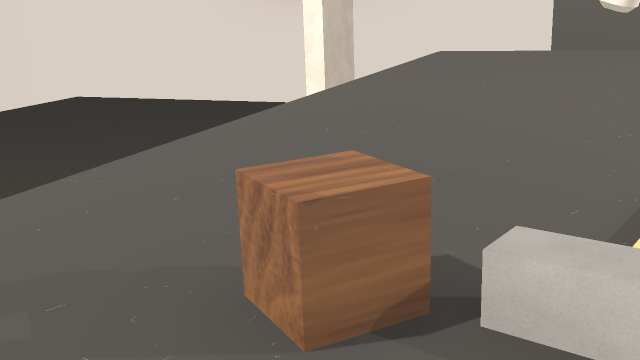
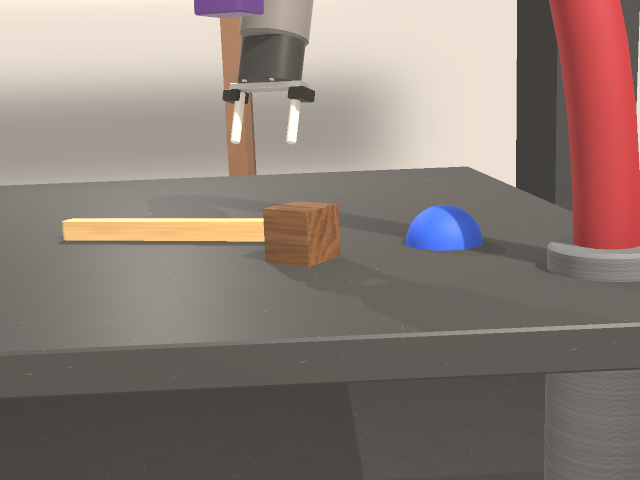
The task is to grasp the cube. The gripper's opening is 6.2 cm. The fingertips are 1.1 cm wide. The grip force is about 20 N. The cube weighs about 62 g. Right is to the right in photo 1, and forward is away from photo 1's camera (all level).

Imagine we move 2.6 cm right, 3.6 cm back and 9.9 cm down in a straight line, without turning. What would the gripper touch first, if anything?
The hammer
